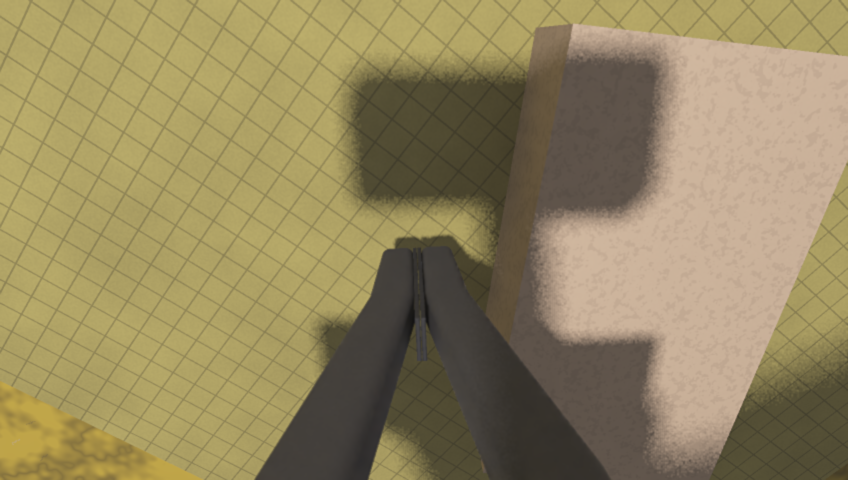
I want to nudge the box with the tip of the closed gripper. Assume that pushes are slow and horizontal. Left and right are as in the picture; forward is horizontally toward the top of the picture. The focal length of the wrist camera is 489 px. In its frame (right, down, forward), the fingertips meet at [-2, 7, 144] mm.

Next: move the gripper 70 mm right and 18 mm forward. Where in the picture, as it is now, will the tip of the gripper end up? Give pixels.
[662, 204]

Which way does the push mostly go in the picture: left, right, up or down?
right

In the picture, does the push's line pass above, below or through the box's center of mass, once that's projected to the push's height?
Above it

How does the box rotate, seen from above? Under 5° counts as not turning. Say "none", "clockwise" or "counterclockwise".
clockwise
